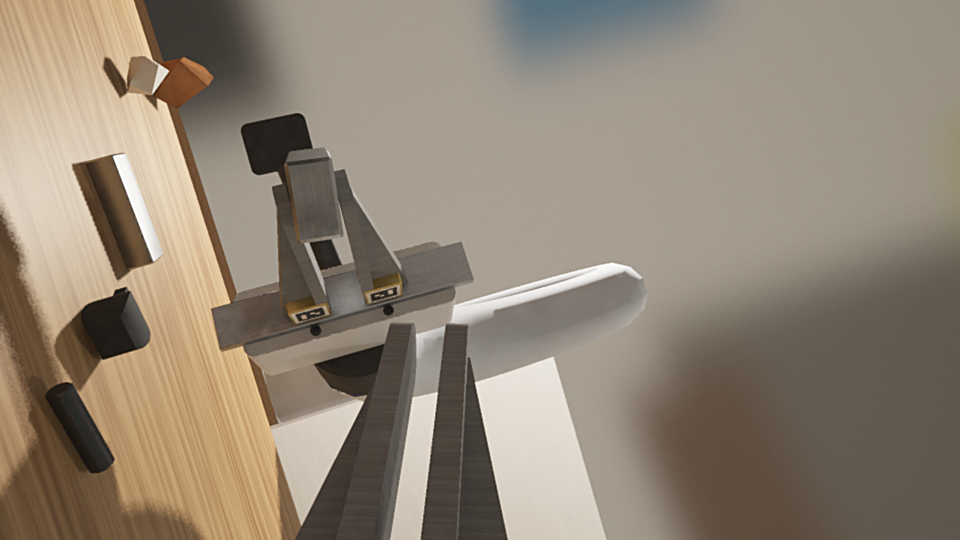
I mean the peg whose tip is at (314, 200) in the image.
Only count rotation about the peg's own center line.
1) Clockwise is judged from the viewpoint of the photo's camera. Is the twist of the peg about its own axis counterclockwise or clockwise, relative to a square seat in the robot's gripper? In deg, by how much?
clockwise, 6°

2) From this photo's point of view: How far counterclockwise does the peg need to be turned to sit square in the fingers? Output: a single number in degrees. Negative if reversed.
6

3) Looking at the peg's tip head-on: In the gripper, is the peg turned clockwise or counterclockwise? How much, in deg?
clockwise, 6°
